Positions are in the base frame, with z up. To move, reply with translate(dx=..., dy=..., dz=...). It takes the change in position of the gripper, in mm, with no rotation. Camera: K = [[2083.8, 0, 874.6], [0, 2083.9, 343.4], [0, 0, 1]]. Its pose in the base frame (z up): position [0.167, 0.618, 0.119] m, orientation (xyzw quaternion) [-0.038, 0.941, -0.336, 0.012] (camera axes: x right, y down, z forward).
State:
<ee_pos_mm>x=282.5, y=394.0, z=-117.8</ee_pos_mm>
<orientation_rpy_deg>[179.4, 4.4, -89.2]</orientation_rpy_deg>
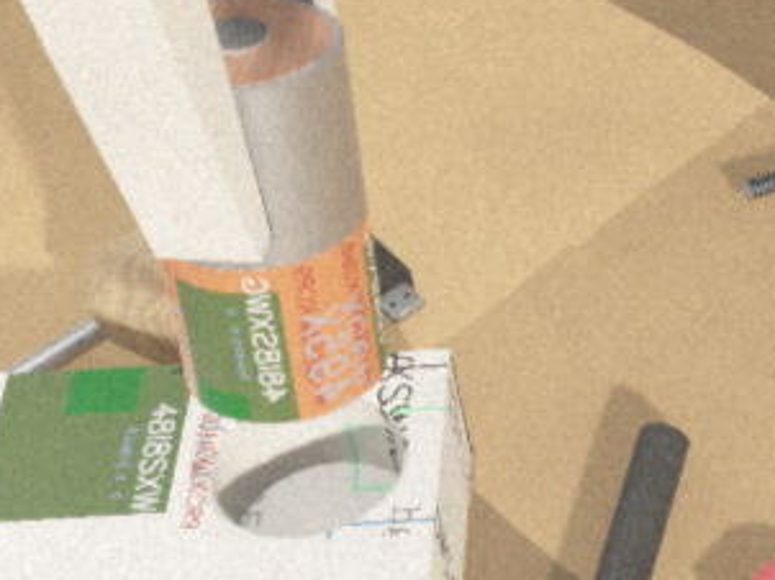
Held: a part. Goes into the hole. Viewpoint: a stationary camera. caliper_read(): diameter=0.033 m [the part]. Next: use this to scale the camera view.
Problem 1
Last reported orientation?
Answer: [179.4, 4.4, -89.2]

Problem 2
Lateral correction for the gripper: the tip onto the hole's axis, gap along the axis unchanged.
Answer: translate(dx=1.7, dy=0.0, dz=0.0)
